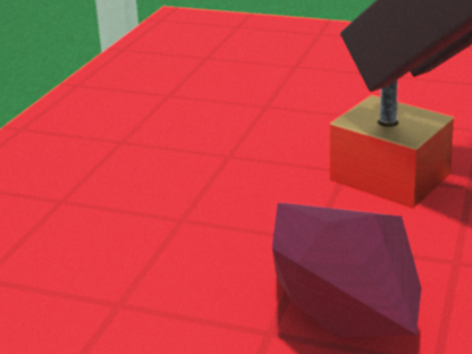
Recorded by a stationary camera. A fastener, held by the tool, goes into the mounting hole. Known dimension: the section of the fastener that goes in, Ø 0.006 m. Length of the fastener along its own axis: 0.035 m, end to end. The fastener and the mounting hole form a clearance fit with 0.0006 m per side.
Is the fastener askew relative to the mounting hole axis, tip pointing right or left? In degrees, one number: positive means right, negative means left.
0
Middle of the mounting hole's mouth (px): (388, 122)
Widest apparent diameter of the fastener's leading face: 17 px
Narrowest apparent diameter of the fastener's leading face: 6 px
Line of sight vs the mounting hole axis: 63°
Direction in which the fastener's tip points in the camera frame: [0.01, 0.94, 0.33]
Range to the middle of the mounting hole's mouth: 28.5 cm
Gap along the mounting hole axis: 1 mm
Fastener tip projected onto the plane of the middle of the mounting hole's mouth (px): (388, 123)
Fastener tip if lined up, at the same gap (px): (388, 118)
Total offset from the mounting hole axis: 1 mm
